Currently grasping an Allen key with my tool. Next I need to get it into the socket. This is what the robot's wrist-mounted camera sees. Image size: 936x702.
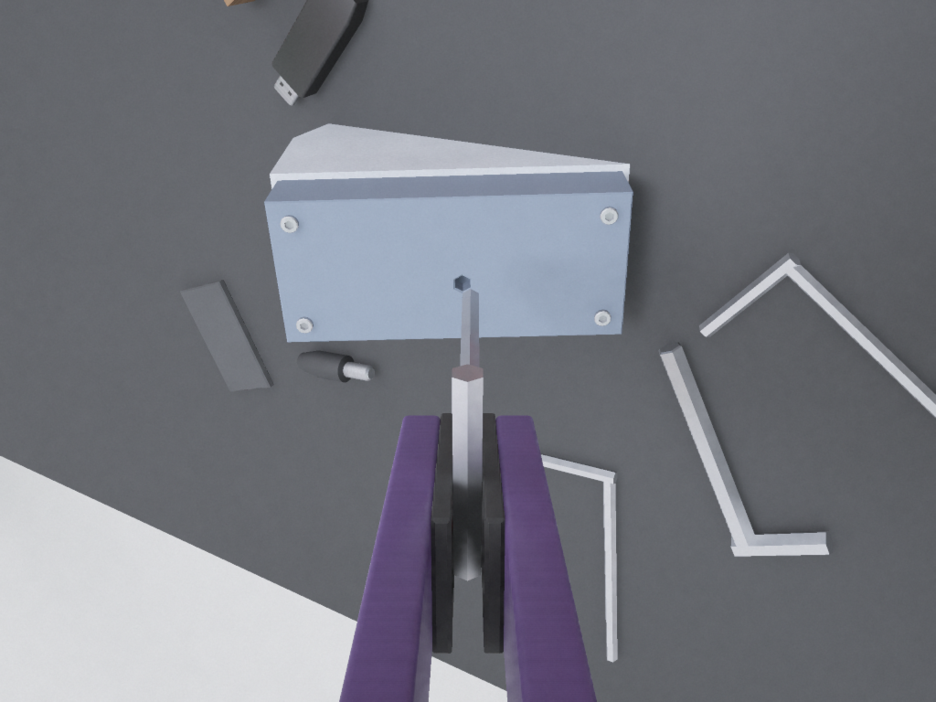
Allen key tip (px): [470, 296]
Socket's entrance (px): [462, 284]
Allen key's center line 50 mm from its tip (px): [469, 423]
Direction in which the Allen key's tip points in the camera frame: [0.01, -0.48, 0.88]
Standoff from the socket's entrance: 24.4 mm
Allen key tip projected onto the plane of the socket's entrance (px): [470, 252]
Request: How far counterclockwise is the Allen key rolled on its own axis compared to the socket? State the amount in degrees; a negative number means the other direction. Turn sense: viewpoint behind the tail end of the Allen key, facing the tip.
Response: -2
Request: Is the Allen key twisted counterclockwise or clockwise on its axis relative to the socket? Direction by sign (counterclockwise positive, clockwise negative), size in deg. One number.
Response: -2
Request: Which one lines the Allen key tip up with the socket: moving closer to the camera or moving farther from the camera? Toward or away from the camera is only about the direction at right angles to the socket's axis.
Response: Farther
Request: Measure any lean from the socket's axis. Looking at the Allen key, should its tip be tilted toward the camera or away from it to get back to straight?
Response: toward
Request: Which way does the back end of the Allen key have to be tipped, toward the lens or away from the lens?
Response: Away from the lens
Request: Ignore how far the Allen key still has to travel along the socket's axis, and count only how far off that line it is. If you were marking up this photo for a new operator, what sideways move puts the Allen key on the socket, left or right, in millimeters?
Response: Left, 1.9 mm
